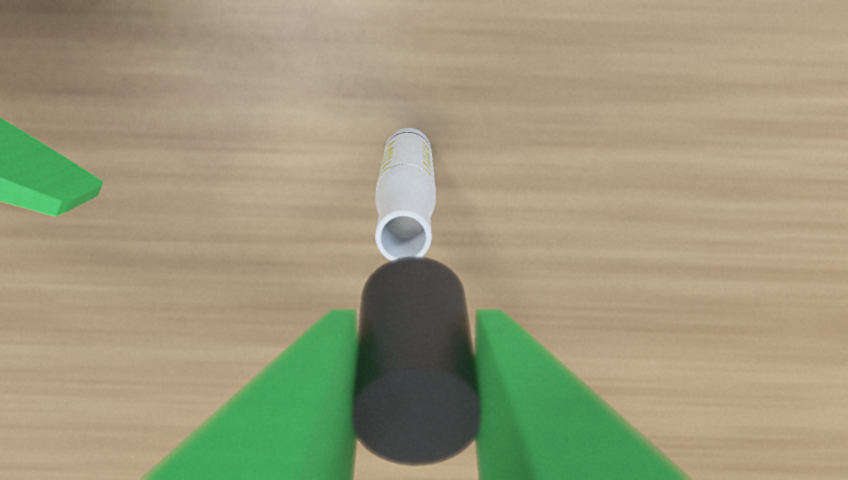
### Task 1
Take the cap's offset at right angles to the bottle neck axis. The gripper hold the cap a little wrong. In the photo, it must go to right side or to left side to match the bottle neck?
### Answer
Left side
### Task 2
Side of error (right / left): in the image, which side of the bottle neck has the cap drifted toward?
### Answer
Right
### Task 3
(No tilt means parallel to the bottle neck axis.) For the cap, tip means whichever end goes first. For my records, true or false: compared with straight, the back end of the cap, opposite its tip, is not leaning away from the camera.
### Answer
False
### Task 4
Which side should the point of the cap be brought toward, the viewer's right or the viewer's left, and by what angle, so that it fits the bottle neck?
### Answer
The viewer's right, 2°
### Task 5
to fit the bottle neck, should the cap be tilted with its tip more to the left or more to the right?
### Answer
right
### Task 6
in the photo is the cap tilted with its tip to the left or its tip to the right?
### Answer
left
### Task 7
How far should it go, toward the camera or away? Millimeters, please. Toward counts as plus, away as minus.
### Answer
-3.0 mm
